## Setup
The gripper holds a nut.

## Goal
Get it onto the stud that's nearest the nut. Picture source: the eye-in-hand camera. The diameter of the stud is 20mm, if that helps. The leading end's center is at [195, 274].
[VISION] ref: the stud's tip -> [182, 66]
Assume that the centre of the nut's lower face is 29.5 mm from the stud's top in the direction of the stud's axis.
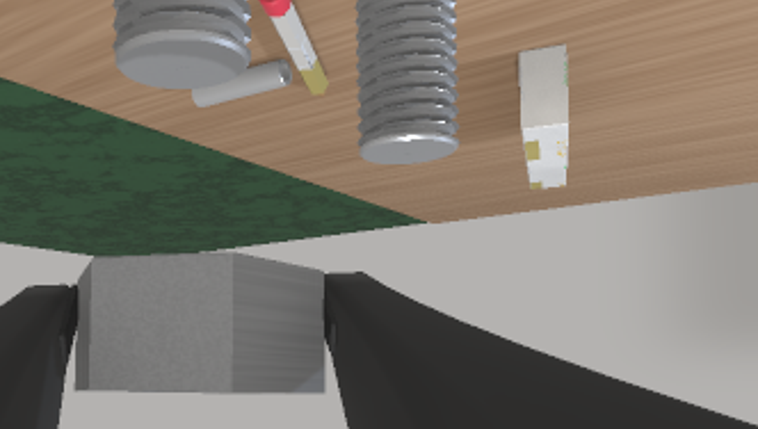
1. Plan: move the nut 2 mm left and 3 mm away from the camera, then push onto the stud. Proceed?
No. That move goes the wrong way. Tilt the nut's tail end 2° away from the camera, pivoting on its leading end. Shift the nut 2 mm left and 3 mm towards the camera. Then slide it straight on.
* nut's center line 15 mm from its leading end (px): [194, 378]
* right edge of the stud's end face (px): [245, 66]
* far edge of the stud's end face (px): [182, 89]
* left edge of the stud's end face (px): [119, 66]
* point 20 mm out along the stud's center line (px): [182, 205]
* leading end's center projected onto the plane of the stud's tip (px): [194, 74]
